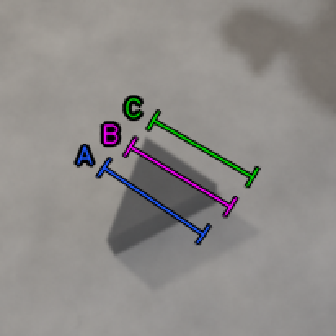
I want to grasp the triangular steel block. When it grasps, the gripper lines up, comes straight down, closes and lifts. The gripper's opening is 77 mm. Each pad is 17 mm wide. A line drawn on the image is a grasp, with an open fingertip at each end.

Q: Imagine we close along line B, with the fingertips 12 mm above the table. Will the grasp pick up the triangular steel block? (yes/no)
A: yes
